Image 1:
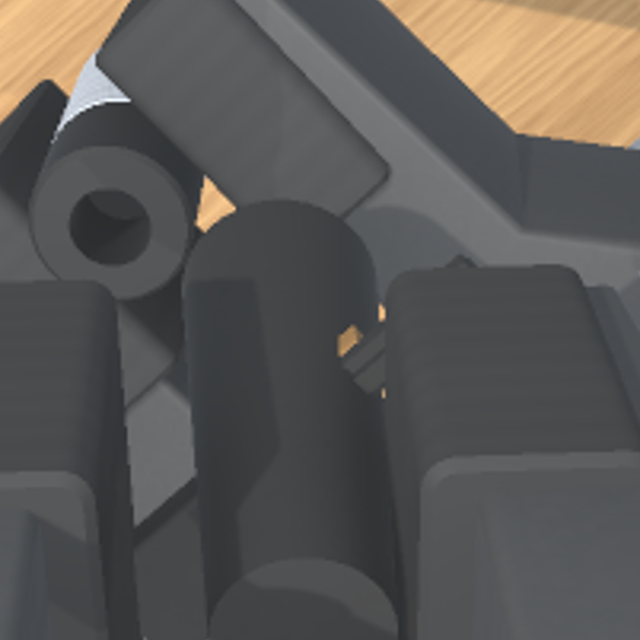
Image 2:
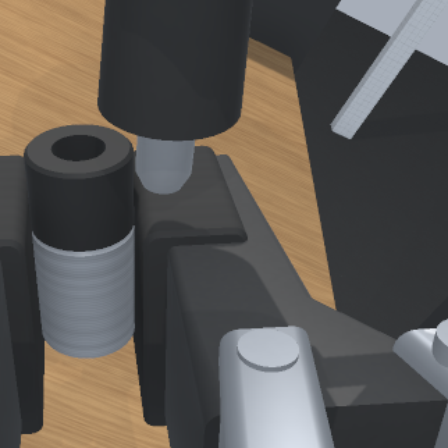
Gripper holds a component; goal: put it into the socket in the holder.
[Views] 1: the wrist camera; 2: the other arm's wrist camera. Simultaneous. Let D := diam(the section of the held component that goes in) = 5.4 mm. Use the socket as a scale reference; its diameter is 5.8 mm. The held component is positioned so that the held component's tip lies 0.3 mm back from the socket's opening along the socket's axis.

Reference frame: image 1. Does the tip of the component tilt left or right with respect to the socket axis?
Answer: Left
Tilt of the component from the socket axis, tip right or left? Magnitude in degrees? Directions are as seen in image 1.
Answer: 4° left
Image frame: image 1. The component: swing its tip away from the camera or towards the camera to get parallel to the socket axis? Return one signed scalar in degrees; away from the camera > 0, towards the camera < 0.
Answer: -1
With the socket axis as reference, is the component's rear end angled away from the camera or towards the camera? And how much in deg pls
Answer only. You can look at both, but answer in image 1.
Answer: 1° towards
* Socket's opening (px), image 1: [110, 227]
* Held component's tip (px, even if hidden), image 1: [276, 241]
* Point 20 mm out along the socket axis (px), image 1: [71, 359]
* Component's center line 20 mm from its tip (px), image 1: [285, 373]
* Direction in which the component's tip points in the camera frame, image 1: [-0.04, -0.55, 0.83]
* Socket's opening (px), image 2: [78, 147]
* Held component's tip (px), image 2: [162, 183]
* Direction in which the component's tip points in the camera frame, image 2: [-0.03, 0.75, 0.66]
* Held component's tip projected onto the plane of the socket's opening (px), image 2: [162, 185]
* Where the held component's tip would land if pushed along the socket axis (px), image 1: [276, 239]
